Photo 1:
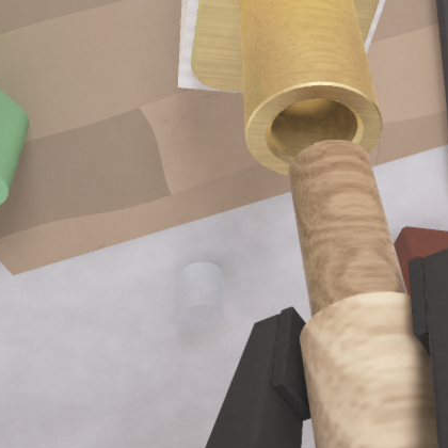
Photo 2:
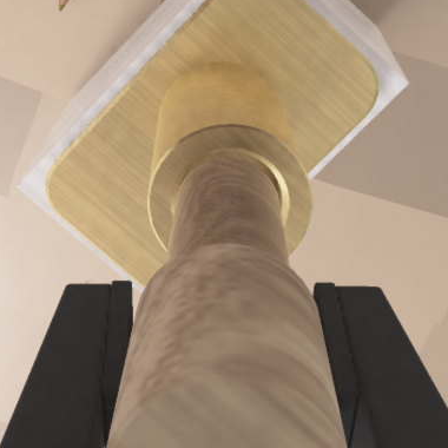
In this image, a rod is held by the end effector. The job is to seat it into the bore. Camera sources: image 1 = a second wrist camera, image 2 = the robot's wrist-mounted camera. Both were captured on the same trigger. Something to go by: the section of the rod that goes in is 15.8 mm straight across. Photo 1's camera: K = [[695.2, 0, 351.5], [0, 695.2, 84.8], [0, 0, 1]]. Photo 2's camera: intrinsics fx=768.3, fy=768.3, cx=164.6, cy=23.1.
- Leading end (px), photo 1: (327, 160)
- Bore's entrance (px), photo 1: (314, 134)
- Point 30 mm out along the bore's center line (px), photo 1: (333, 266)
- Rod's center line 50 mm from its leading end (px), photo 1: (385, 424)
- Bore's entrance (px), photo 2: (229, 204)
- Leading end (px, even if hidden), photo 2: (227, 201)
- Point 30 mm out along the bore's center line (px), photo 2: (241, 304)
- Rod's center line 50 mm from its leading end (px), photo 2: (226, 420)
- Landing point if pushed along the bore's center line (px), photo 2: (225, 188)
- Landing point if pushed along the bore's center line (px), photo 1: (324, 140)

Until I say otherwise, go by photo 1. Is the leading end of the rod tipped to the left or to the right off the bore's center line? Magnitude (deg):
Left, 3°

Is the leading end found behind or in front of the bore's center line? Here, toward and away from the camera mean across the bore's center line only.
Behind

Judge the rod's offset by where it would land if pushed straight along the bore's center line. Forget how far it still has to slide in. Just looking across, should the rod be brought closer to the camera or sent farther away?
closer

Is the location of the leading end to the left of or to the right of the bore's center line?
Right

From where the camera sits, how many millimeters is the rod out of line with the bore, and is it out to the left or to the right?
2 mm, to the right

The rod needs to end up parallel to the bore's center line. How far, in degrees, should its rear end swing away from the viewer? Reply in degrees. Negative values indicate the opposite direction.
0

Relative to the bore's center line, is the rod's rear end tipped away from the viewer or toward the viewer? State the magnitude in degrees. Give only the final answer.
0°

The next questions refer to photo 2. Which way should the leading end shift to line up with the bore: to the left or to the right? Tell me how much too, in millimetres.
0 mm

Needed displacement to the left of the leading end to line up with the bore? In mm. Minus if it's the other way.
0
